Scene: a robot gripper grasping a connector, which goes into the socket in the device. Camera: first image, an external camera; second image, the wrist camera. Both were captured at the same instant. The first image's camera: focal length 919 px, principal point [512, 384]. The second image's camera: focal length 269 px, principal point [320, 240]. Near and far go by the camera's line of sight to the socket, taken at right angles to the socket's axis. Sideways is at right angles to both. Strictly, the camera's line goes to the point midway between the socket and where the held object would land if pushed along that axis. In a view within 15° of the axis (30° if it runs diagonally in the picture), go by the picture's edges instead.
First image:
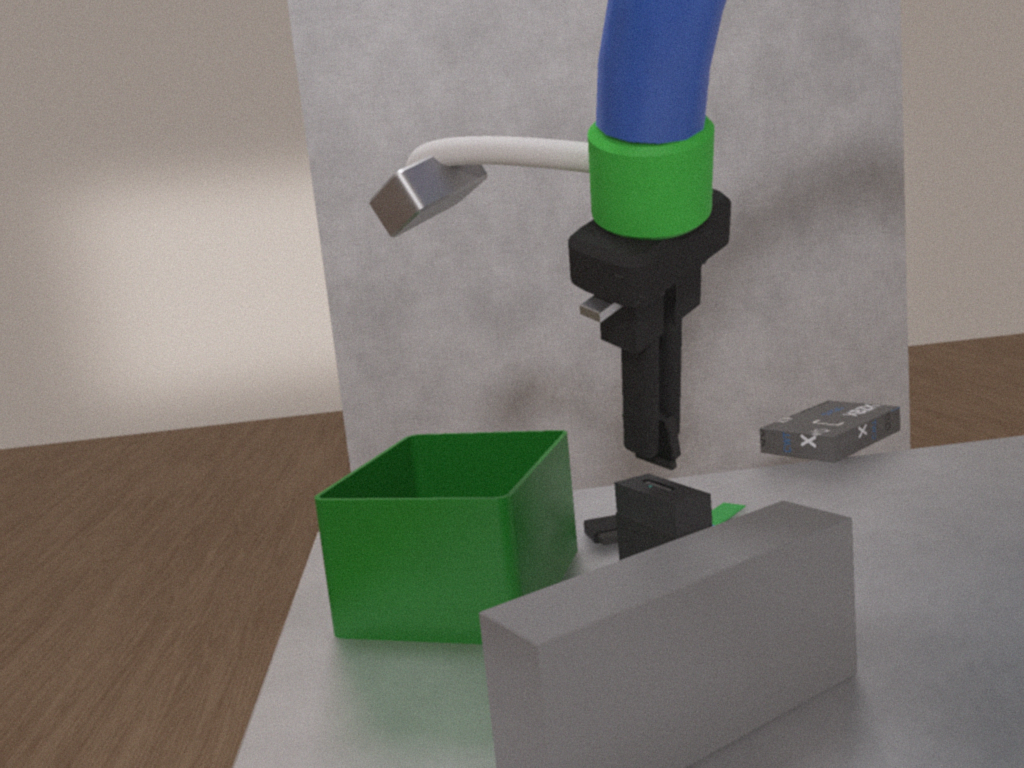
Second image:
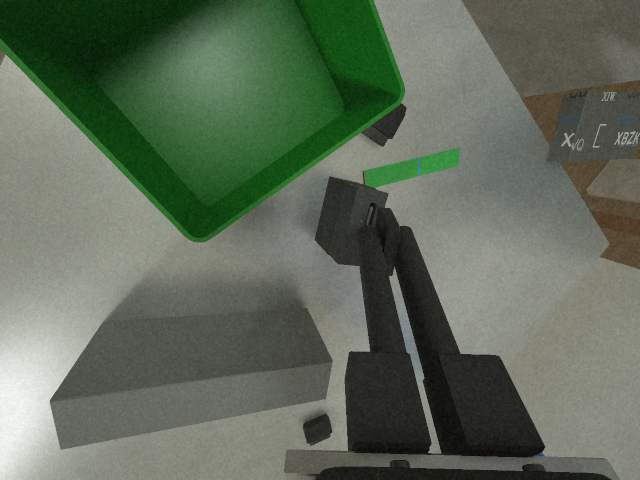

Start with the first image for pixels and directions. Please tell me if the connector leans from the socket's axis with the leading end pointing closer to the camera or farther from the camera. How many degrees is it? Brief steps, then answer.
If it were straight, the connector would be seen about 74° from end-on
It's seen about 53° from end-on
Its rear end leans 74 - 53 = 21° closer to the camera, so its leading end points farther from the camera
Final answer: 21° farther
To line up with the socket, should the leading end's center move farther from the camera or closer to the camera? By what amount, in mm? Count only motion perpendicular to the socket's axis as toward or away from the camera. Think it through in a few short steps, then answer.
The first image: leading end at [655, 461], socket at [658, 484]
The second image: leading end at [379, 225], socket at [368, 222]
Let g be the gap along the axis, d the offset away from the first image's camera, and s the offset to the right in the first image
s ≈ -0.5 mm
In the first image it looks 13.1 mm out along the axis: 0.96 g + 0.29 d = 13.1
In the second image it looks -1.5 mm across the axis (down is positive): -0.95 d + 0.31 s = -1.5
Solving: g = 13.2 mm, d = 1.4 mm
Final answer: 1.4 mm closer
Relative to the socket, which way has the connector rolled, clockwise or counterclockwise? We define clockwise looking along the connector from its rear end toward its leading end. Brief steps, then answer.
Across its leading end, its midline runs from [637, 454] to [675, 468]
Matched to the socket, that would run from [641, 452] to [671, 471]
So it's rolled about 14° counterclockwise
Final answer: counterclockwise
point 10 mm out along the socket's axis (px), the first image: [657, 467]
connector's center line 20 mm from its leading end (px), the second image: [384, 240]
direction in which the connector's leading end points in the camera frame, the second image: [0.02, -0.51, 0.86]
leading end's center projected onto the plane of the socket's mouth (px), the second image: [369, 220]
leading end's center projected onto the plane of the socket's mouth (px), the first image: [657, 483]
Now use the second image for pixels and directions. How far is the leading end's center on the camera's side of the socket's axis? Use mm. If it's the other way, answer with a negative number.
0.0
